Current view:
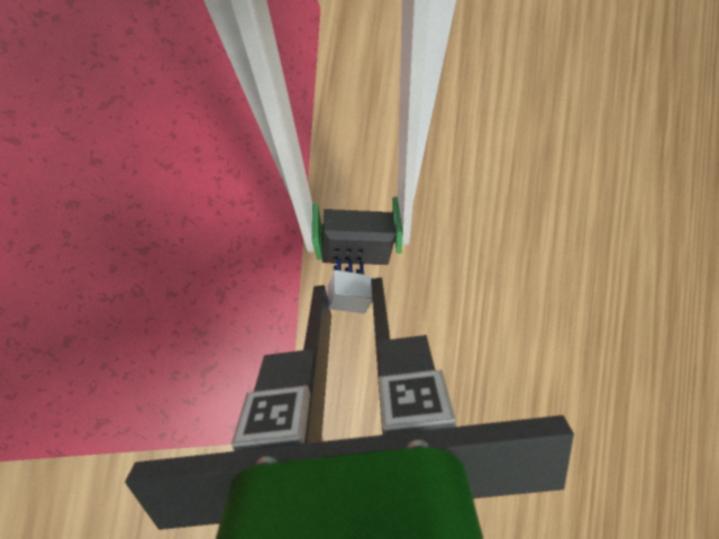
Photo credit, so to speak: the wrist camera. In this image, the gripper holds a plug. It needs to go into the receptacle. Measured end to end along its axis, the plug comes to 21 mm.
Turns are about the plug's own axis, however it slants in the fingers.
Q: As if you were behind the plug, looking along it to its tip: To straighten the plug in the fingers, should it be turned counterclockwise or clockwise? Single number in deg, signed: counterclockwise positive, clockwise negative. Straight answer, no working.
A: 26

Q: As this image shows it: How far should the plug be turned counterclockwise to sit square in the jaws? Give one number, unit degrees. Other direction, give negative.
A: 26
